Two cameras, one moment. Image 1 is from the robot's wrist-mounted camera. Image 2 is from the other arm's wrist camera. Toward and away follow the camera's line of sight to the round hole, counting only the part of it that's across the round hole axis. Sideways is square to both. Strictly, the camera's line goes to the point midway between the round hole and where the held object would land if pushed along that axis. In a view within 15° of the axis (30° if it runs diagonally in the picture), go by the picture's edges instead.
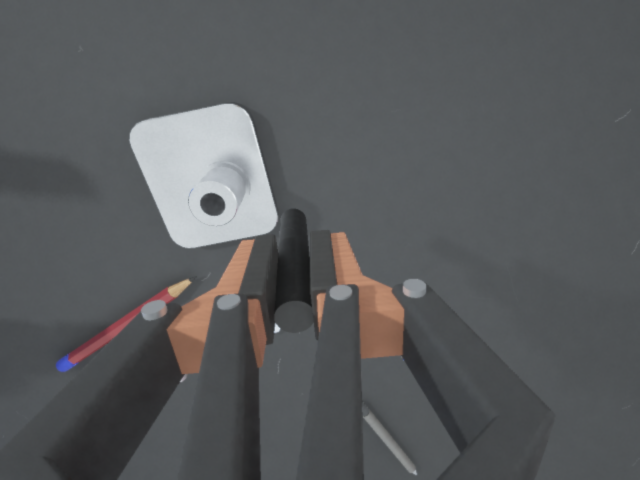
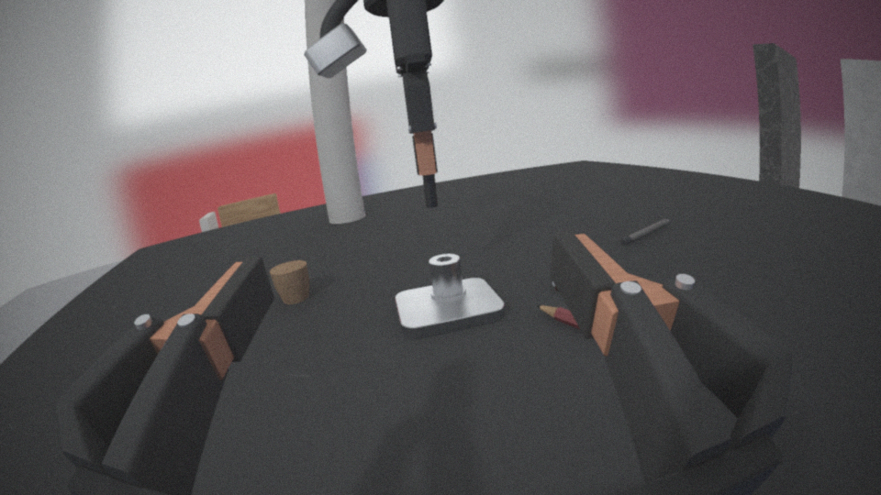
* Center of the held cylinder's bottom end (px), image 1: [293, 220]
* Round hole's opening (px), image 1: [212, 204]
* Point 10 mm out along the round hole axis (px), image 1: [207, 213]
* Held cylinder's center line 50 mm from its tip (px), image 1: [294, 306]
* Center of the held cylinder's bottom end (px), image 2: [431, 206]
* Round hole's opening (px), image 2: [444, 259]
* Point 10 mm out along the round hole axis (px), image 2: [442, 245]
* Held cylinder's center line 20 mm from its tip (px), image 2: [429, 181]
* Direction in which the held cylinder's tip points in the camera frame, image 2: [0.10, 0.96, 0.26]
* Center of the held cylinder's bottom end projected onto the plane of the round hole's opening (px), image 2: [436, 244]
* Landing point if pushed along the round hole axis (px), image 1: [295, 192]
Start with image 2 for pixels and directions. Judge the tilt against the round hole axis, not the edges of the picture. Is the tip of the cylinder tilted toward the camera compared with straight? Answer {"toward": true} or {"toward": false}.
{"toward": true}
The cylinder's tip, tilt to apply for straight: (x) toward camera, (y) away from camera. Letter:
y
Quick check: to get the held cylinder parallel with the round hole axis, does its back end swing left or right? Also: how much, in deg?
Left, 1°
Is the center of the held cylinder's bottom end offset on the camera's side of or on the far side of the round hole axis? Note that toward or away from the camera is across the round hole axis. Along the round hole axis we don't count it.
Far side
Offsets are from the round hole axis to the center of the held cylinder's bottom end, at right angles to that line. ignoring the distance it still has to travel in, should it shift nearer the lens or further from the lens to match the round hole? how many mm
nearer the lens, 37.5 mm
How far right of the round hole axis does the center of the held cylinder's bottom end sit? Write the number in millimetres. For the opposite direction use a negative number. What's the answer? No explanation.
-4.2
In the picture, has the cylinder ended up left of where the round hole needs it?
Yes
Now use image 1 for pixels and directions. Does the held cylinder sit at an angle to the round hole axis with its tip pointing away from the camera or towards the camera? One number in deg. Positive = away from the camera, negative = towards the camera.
0
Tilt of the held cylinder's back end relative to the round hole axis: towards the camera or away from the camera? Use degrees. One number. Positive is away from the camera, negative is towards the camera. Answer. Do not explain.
0
